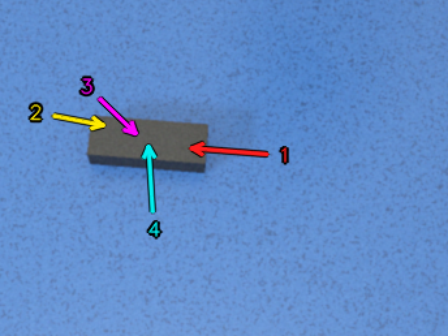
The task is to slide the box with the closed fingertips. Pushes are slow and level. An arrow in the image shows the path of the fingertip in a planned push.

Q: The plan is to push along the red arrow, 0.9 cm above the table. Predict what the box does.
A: It slides along with almost no turn.
